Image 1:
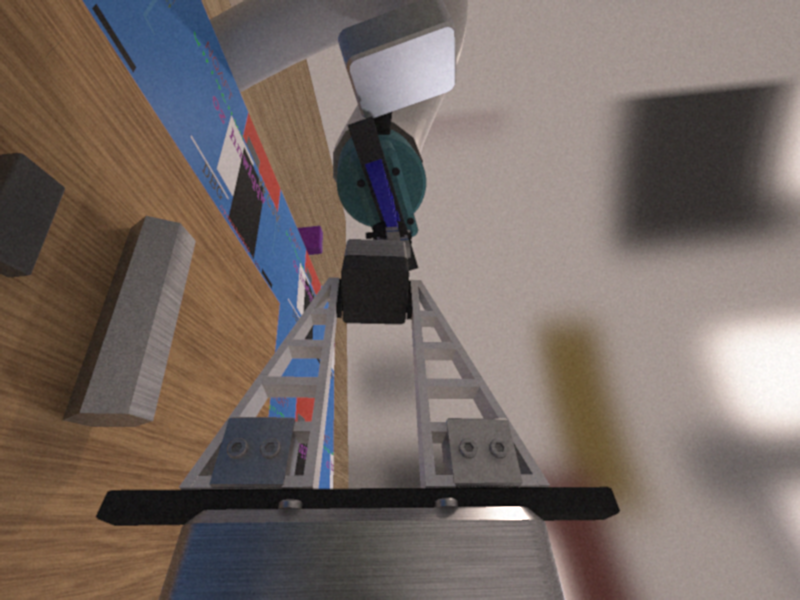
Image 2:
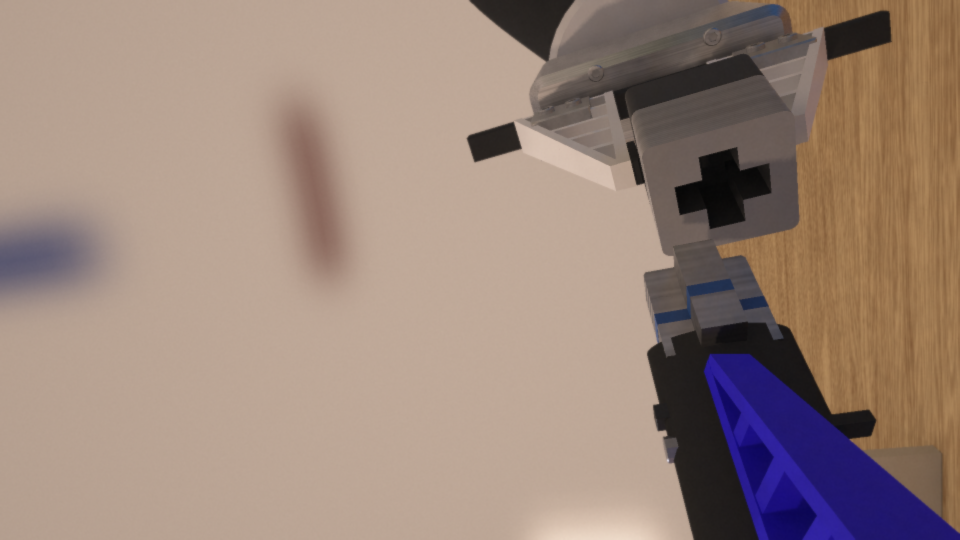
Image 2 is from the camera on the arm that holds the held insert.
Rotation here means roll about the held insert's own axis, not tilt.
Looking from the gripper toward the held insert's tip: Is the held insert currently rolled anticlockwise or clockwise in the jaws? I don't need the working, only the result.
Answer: anticlockwise
